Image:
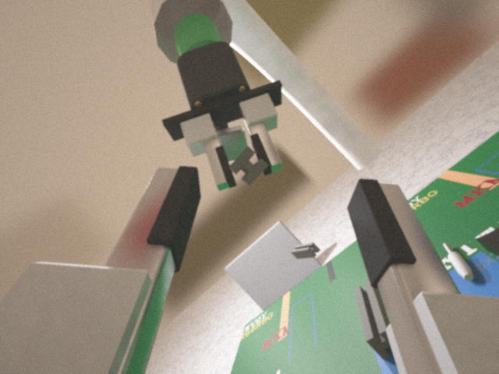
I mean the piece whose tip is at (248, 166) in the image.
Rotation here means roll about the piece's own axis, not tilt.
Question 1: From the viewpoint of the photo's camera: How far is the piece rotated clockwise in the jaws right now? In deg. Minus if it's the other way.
-28
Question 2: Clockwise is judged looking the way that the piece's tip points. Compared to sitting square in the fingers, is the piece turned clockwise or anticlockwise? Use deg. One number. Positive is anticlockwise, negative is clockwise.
-28
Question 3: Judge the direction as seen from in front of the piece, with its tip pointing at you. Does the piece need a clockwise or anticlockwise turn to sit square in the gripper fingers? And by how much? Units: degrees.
28° clockwise
